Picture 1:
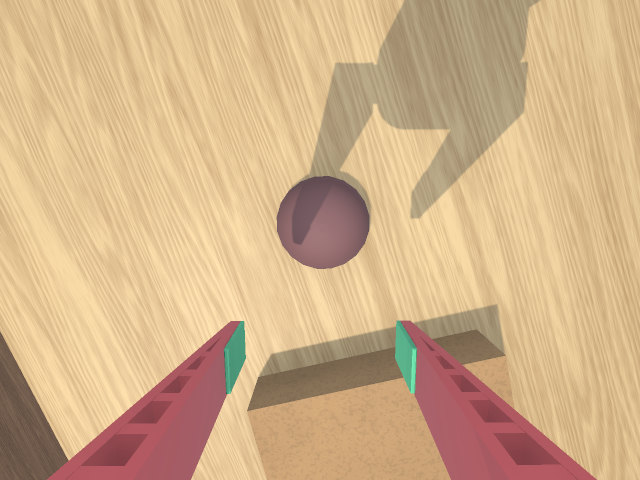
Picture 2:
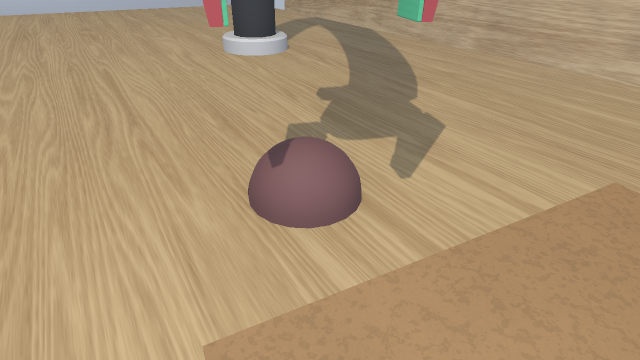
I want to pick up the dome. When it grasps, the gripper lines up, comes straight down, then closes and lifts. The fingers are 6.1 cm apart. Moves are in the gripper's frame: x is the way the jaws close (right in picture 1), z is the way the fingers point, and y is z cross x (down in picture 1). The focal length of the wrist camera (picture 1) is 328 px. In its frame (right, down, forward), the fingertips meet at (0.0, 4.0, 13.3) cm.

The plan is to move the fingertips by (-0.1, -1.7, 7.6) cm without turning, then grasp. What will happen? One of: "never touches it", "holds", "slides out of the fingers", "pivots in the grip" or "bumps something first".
slides out of the fingers

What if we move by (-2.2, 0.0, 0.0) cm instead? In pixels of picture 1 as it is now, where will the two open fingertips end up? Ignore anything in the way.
(191, 338) and (340, 338)

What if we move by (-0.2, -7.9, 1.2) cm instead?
(240, 142) and (390, 142)

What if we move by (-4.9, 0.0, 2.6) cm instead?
(155, 316) and (281, 315)

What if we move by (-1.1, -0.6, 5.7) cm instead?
(248, 285) and (354, 284)

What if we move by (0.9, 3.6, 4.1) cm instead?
(281, 368) and (392, 367)

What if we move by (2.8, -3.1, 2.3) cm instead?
(315, 252) and (447, 252)

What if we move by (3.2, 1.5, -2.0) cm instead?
(324, 404) and (496, 403)

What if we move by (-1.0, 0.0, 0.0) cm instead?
(221, 339) and (372, 339)
